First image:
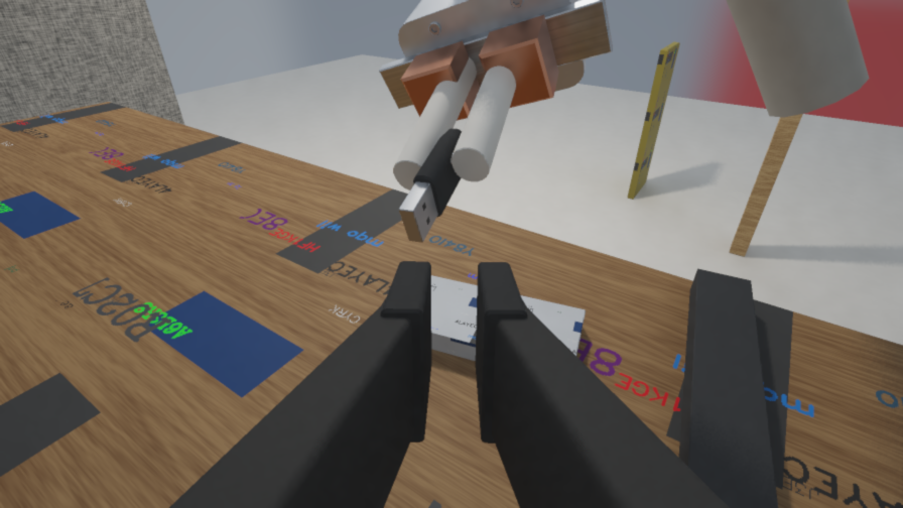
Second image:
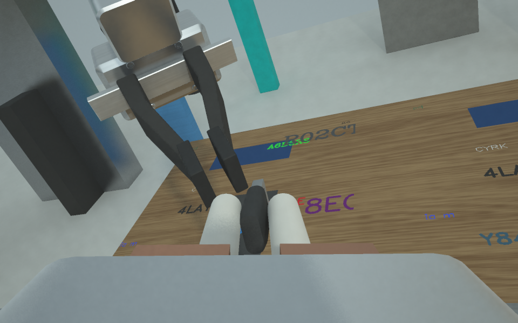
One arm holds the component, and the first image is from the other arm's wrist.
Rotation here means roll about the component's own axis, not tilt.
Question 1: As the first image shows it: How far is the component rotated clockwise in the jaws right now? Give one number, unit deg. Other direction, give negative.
13
